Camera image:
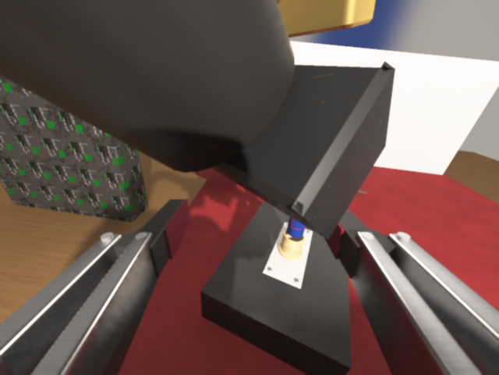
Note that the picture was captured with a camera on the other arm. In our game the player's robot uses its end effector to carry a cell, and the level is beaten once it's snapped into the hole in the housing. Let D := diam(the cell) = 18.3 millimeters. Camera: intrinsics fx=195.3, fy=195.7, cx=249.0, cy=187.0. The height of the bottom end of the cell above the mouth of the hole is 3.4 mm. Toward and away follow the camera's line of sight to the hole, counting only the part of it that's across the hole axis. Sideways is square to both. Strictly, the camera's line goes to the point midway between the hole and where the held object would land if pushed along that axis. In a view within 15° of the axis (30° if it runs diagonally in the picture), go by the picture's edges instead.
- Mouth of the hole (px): (294, 234)
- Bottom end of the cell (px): (294, 232)
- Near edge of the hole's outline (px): (292, 240)
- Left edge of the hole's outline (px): (285, 231)
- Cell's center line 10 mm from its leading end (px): (296, 225)
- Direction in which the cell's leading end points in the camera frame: [-0.09, 0.87, 0.48]
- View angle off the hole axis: 50.6°
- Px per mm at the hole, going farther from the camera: 0.6
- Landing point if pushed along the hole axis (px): (294, 234)
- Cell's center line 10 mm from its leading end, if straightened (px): (296, 225)
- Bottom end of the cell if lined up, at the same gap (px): (295, 232)

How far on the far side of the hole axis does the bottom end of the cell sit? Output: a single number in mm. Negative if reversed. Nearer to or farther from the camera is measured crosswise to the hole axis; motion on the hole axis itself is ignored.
-0.2

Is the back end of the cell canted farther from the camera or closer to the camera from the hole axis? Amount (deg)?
Closer, 0.3°

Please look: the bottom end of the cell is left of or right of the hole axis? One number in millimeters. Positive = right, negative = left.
-0.4
